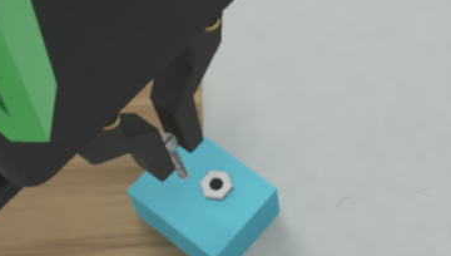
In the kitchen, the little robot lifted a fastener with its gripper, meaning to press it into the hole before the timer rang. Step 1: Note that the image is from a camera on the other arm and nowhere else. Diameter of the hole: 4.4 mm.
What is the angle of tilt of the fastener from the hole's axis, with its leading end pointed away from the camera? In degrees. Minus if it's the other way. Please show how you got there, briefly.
If it were straight, the fastener would be seen about 27° from end-on
It's seen about 25° from end-on
Its rear end leans 27 - 25 = 2° closer to the camera, so its leading end points farther from the camera
Final answer: +2
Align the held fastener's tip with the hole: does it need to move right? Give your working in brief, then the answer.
Leading end at (183, 175), hole at (216, 183)
Gap along the axis ≈ 9.7 mm
Pushed straight in, it lands at (188, 189)
Its miss has a component of 28.5 px left
Scale that way ≈ 3.32 px/mm
Offset = 28.5 / 3.32 = 8.6 mm
Final answer: Yes
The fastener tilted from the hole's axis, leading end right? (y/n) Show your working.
Leading end at (183, 175)
20 mm back along its center line: (170, 148)
If it were straight, that would be at (174, 143)
The difference has a component of 4.8 px left
At about 3.64 px/mm, that's 4.8 / 3.64 = 1.3 mm
Its rear end leans asin(1.3 / 20) = 4° that way, so its leading end points right
Final answer: Yes
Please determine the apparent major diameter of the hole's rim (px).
15
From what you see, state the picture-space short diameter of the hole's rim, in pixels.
13
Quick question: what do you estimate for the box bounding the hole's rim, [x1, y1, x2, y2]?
[208, 177, 223, 190]
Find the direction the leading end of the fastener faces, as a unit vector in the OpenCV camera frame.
[0.10, 0.41, 0.91]
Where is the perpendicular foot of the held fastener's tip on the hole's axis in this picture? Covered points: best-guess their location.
(212, 169)
